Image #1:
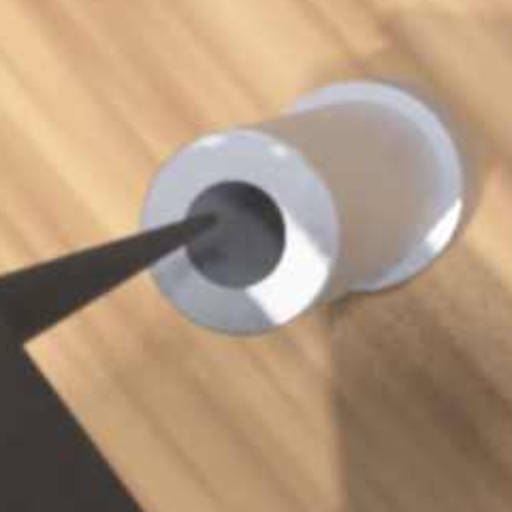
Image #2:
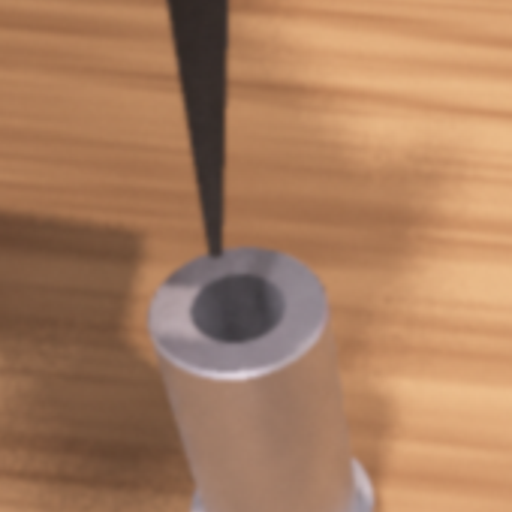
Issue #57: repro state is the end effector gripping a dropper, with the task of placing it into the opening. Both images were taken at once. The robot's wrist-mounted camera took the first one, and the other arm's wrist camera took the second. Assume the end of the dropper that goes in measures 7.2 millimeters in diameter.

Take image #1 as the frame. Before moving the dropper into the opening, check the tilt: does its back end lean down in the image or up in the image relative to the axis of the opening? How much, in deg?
Down, 3°
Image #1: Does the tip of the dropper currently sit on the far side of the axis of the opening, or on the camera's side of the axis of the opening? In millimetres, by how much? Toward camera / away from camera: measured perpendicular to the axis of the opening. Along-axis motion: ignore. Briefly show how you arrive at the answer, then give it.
Image #1: tip at (211, 219), opening at (233, 234)
Image #2: tip at (215, 254), opening at (238, 308)
Let g be the gap along the axis, d the offset away from image #1's camera, and s the offset downward in image #1
s ≈ -2.1 mm
In image #1 it looks 1.3 mm out along the axis: 0.39 g + 0.92 d + 0.02 s = 1.3
In image #2 it looks 5.6 mm out along the axis: 0.71 g + 0.51 d + 0.48 s = 5.6
Solving: g = 11.9 mm, d = -3.6 mm
=> Camera's side, 3.6 mm
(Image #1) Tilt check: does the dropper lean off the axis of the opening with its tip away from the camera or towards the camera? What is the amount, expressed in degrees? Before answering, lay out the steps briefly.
If it were straight, the dropper would be seen about 24° from end-on
It's seen about 38° from end-on
Its back end leans 38 - 24 = 14° away from the camera, so its tip points towards the camera
=> Towards, 14°
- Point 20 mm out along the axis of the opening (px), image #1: (146, 269)
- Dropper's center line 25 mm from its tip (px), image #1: (26, 302)
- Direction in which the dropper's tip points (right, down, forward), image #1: [0.71, -0.33, 0.62]
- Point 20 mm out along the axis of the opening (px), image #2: (205, 164)
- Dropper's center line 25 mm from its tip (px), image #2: (198, 8)
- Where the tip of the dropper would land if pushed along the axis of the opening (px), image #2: (234, 336)
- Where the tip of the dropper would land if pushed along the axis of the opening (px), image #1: (261, 201)
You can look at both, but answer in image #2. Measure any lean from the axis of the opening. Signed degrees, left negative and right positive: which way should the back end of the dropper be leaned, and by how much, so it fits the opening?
-8°
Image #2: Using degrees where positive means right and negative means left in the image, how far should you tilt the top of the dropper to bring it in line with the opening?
-8°
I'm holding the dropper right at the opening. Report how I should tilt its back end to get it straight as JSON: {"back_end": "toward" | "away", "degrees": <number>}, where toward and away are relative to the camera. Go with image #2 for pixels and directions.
{"back_end": "toward", "degrees": 12}
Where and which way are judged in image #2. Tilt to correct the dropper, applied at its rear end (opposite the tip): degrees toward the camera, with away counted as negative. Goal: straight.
12°
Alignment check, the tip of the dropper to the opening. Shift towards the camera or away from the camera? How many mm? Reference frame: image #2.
Away, 4.1 mm
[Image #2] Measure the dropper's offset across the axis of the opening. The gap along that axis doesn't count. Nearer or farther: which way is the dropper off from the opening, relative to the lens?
Nearer
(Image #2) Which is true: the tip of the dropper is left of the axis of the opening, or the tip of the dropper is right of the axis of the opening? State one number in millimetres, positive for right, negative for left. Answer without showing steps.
-1.0
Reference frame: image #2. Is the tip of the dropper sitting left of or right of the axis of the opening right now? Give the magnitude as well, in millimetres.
Left, 1.0 mm
